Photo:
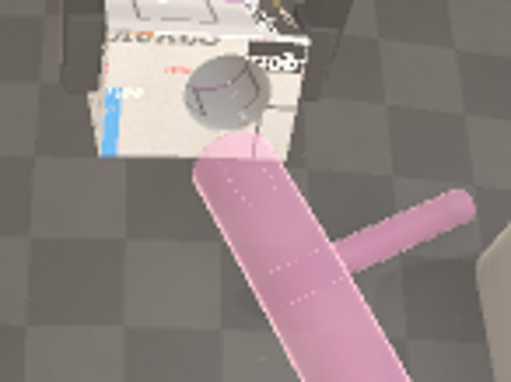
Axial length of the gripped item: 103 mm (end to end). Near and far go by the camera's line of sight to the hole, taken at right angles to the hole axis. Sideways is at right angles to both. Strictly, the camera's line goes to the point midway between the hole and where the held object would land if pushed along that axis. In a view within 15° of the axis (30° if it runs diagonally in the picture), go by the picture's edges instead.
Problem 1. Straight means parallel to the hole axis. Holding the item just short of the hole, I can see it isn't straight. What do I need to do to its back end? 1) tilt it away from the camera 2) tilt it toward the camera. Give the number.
2
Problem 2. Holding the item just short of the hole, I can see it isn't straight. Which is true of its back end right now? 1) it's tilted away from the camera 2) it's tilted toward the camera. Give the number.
1
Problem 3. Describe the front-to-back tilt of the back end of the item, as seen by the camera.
Leaning away from the camera
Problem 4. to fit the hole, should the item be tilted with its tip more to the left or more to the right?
right
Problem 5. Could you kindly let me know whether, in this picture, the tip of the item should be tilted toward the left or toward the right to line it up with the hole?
The tip should be tilted toward the right.
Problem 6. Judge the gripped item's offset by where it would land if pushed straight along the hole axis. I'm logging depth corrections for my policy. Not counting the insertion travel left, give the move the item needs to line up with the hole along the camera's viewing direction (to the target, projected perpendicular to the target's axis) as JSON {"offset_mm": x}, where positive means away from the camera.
{"offset_mm": -5}
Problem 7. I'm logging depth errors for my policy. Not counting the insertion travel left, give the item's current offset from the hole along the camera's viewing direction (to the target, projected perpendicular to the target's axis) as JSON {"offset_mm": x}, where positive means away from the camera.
{"offset_mm": 5}
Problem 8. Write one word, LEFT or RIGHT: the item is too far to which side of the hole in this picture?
LEFT
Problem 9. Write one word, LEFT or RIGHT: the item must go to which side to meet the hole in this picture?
RIGHT
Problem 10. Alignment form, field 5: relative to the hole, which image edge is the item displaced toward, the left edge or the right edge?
Left edge
